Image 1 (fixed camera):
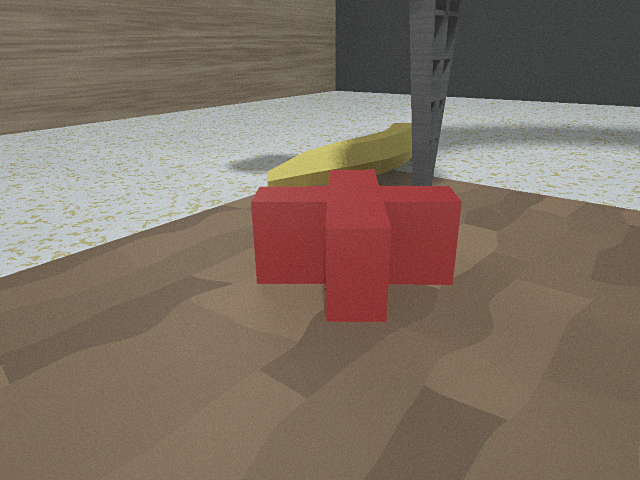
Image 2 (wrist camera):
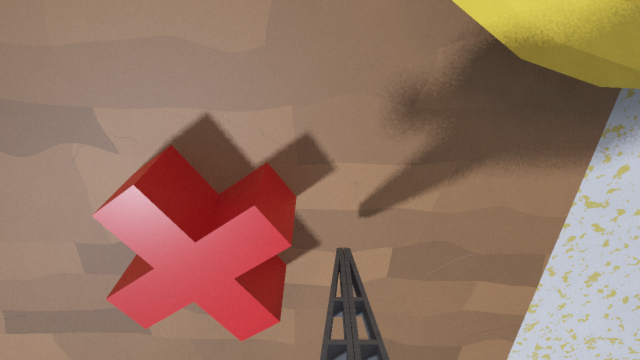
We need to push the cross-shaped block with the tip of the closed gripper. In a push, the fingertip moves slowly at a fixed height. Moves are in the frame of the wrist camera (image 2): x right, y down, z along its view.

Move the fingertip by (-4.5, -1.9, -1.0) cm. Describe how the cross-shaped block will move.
It slides, and turns counterclockwise by about 30° (seen from above).

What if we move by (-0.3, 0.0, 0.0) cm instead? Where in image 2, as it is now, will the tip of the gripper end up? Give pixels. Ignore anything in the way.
(335, 254)

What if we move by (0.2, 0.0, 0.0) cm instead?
(347, 254)

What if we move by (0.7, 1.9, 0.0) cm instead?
(359, 299)

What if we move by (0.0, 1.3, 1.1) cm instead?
(341, 278)

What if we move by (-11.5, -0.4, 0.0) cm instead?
(62, 245)

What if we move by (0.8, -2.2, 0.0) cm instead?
(363, 199)
